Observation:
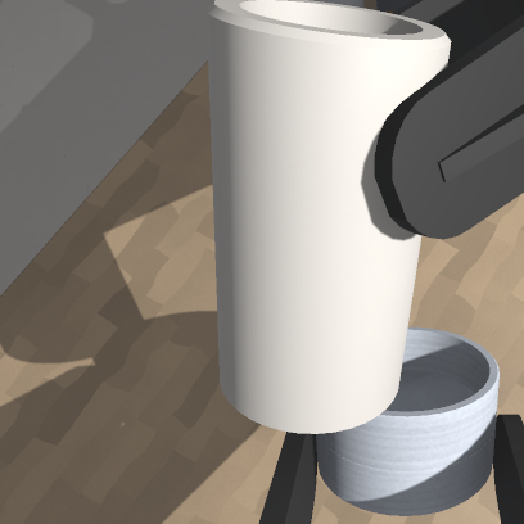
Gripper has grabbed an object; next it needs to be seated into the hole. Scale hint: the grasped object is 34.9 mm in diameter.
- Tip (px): [312, 372]
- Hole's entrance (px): [406, 365]
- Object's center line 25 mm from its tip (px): [318, 260]
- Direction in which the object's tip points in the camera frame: [-0.14, 0.85, 0.51]
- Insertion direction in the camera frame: [-0.02, 0.92, 0.40]
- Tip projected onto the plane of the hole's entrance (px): [313, 393]

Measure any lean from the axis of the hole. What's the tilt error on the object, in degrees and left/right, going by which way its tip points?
6° left

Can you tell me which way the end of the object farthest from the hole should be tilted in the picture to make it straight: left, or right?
Left

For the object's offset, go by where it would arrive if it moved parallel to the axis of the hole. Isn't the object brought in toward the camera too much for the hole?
Yes

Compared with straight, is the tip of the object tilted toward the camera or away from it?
The tip is tilted 8° away from the camera.

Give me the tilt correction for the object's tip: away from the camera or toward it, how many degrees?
Toward the camera, 8°
